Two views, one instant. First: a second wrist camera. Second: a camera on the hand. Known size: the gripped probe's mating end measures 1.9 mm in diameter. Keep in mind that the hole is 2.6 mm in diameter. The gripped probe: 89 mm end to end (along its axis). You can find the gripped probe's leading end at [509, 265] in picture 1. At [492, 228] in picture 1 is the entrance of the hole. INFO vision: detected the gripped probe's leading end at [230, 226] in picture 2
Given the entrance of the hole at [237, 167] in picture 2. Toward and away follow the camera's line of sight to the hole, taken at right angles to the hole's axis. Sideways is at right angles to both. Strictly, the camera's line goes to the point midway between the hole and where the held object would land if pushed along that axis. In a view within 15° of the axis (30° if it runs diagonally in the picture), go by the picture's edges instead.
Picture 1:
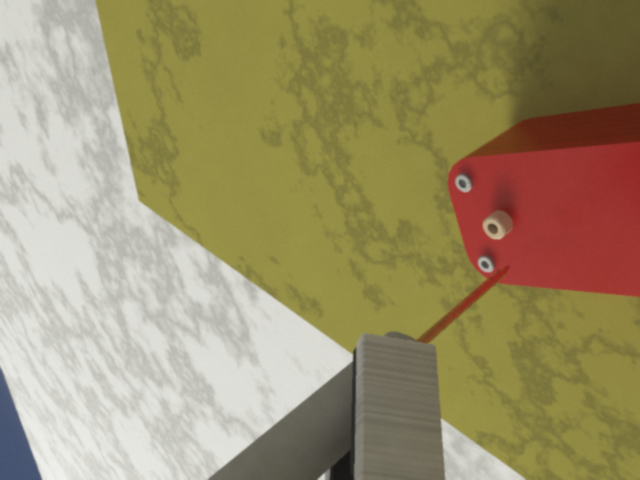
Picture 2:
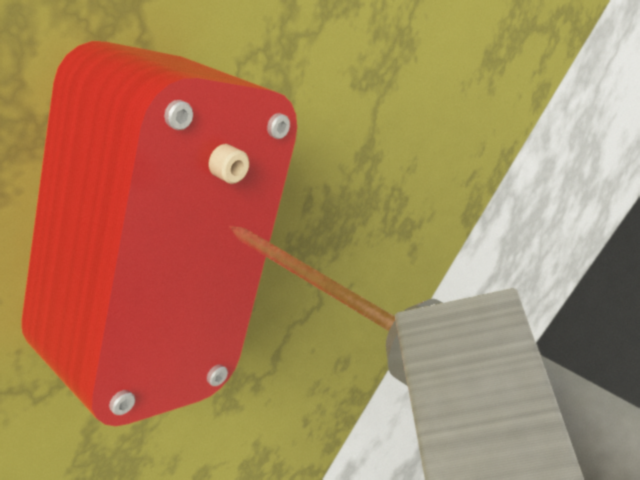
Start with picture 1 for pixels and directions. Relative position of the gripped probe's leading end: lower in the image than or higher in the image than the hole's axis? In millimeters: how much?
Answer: lower, 8.0 mm
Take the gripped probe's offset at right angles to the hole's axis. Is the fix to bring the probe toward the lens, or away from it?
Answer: Away from the lens, 2.9 mm.
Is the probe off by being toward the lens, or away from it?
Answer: Toward the lens, 2.9 mm.
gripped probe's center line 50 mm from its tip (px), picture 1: [341, 411]
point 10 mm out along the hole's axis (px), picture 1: [466, 249]
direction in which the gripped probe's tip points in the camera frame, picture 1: [0.70, -0.44, 0.56]
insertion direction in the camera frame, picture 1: [0.70, -0.44, 0.56]
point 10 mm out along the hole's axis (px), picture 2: [280, 190]
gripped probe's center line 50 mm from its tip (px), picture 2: [545, 415]
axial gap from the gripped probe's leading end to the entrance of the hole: 6.7 mm
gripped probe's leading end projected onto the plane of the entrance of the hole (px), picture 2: [202, 210]
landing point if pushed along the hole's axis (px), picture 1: [526, 250]
